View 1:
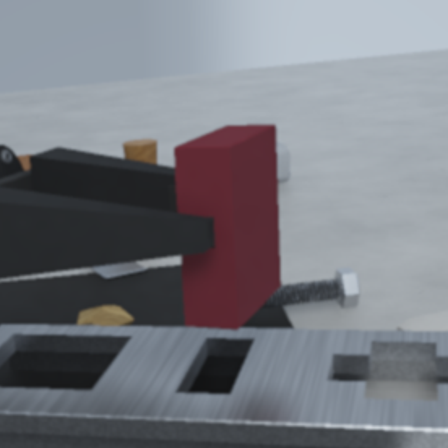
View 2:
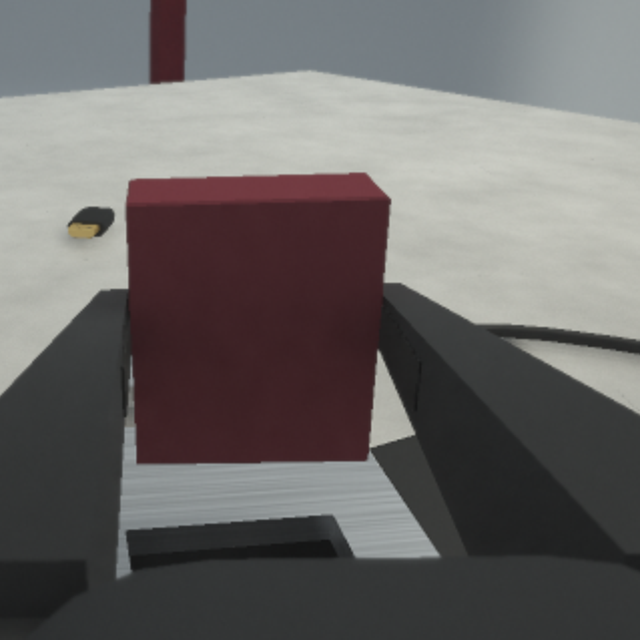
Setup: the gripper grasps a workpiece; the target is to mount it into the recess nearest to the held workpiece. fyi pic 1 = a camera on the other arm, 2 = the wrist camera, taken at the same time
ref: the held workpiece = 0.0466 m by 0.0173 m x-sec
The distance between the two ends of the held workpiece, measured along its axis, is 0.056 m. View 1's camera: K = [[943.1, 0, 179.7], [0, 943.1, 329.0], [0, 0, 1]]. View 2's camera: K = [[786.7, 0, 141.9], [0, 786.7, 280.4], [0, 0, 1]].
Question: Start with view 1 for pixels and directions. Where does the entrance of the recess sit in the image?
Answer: (217, 364)
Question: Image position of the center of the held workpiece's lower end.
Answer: (236, 306)
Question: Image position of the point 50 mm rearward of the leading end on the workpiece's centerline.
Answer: (228, 152)
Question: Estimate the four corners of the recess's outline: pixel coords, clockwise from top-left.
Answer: (206, 337), (255, 338), (230, 394), (174, 392)
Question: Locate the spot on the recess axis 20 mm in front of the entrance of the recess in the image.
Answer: (213, 308)
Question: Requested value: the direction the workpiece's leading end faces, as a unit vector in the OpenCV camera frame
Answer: [0.07, 0.94, 0.32]
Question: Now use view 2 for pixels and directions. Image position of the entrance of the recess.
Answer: (239, 549)
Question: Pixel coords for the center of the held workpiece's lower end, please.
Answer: (247, 440)
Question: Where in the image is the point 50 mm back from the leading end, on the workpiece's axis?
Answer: (251, 215)
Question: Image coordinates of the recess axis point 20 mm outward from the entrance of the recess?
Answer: (244, 471)
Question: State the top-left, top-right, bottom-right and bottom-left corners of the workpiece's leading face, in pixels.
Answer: (141, 421), (347, 417), (364, 461), (139, 464)
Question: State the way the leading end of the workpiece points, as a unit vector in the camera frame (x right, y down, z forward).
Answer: [0.03, 0.92, 0.38]
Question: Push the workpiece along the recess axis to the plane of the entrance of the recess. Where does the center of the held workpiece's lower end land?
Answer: (242, 524)
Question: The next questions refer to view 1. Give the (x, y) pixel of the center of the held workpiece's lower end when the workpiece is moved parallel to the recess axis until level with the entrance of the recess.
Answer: (239, 367)
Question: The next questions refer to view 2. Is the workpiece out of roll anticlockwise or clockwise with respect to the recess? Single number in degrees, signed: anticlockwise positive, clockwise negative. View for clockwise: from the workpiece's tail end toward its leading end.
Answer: -8.1
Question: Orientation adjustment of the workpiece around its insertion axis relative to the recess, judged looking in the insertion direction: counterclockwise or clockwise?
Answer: counterclockwise
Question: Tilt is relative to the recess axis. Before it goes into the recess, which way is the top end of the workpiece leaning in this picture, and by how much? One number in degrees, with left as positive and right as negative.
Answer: 2.1°
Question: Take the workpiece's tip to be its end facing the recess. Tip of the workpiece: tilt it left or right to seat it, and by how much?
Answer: Left by 2.1°
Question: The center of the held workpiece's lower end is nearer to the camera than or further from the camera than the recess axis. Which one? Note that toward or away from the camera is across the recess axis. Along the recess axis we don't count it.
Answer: further
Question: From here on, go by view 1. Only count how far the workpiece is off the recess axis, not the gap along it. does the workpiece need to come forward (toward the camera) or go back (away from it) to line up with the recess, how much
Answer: back, 4.1 mm
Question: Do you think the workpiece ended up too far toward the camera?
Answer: Yes
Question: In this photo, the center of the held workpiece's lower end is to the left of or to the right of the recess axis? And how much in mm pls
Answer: right, 7.4 mm
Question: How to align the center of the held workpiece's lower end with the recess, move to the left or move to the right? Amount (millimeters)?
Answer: left, 7.4 mm
